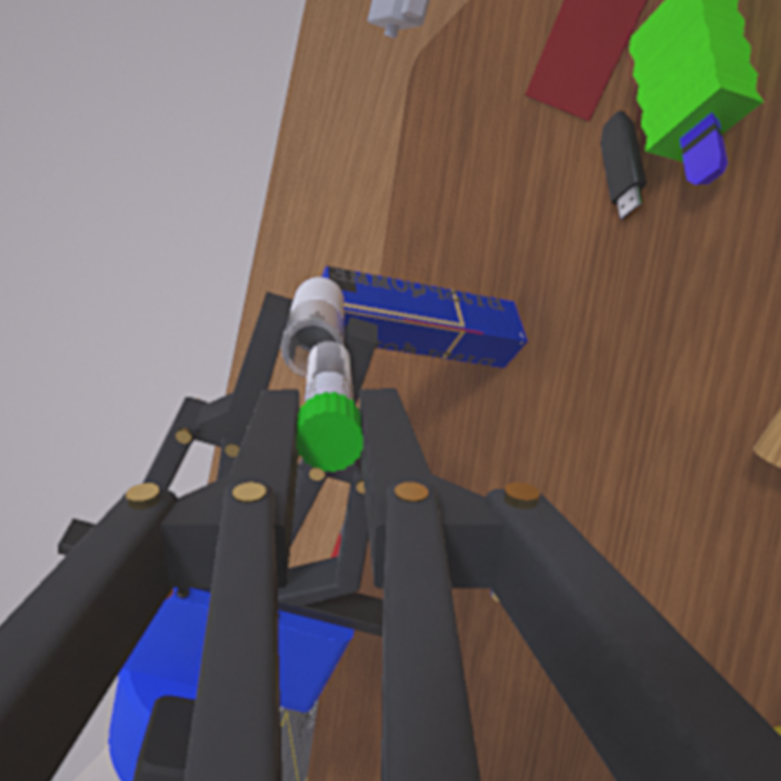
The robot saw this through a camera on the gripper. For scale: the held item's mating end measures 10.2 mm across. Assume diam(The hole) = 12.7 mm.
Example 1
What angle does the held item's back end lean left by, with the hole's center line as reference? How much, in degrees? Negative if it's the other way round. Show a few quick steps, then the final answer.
Tip at [329, 359]
30 mm back along its center line: [329, 408]
If it were straight, that would be at [326, 406]
The difference has a component of 3.1 px right
At about 4.79 px/mm, that's 3.1 / 4.79 = 0.6 mm
Its back end leans asin(0.6 / 30) = 1° that way, so its tip points left
Answer: -1
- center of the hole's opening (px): [312, 349]
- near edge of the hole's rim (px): [314, 325]
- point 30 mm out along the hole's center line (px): [306, 392]
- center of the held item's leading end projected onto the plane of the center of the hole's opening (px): [329, 354]
